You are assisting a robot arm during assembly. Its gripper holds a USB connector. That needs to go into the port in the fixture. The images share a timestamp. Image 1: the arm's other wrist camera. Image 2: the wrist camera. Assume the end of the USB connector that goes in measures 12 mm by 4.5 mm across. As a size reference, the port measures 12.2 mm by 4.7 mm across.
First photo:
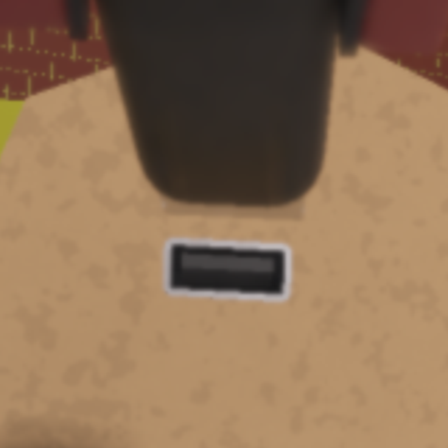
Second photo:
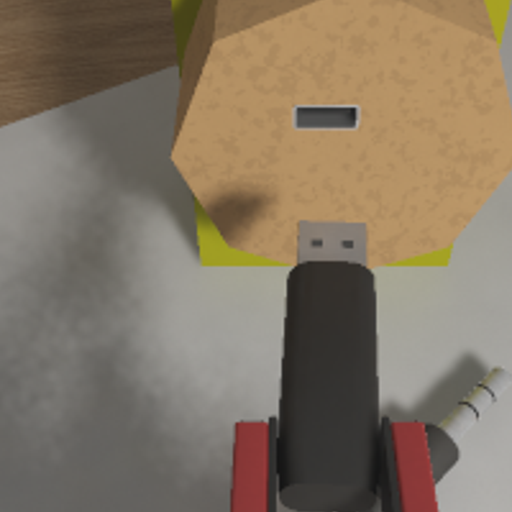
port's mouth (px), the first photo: [227, 269]
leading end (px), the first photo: [235, 191]
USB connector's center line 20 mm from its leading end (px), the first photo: [228, 111]
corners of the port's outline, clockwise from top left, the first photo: [170, 243], [286, 250], [284, 295], [168, 289]
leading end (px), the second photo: [331, 230]
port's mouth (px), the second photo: [326, 117]
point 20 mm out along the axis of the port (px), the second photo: [329, 182]
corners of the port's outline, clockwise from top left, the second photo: [295, 107], [357, 107], [355, 127], [295, 127]
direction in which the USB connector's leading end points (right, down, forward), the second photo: [0.05, -0.79, 0.61]
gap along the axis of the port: 32 mm
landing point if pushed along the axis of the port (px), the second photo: [325, 121]
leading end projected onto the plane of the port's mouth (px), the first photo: [226, 278]
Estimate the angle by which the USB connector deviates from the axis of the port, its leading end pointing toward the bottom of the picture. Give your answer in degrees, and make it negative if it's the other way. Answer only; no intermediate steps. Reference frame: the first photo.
0
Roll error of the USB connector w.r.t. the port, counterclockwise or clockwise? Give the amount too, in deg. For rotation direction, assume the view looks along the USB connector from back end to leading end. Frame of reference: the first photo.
0 degrees
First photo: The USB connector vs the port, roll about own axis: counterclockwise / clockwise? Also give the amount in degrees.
0 degrees
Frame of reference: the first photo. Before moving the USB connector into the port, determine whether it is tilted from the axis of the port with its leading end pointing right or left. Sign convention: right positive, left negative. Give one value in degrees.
+3
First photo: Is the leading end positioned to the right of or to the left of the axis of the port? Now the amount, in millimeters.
0 mm
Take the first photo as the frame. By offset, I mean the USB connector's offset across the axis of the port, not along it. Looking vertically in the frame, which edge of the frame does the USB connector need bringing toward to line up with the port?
The top edge
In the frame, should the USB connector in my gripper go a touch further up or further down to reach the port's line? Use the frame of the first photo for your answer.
up
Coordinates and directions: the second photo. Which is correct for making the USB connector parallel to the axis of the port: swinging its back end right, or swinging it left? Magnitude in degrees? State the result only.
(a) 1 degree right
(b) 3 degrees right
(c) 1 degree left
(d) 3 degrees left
b
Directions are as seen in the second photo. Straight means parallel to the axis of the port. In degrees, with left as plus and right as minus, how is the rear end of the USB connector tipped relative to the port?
+3°
